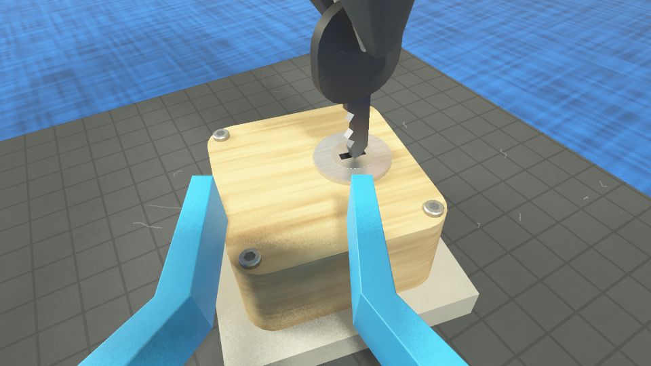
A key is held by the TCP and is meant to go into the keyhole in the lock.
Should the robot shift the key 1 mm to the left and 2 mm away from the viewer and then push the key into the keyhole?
No. Turn the key 15 degrees clockwise, as seen from its back end. Then make that move, and slide it straight in.

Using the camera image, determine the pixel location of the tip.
(355, 155)

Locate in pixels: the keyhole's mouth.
(352, 154)

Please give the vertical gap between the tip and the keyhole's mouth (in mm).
1

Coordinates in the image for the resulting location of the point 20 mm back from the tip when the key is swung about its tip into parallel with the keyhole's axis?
(356, 101)

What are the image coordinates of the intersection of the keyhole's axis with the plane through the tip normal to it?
(352, 151)

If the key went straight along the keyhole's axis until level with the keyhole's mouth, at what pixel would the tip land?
(354, 158)
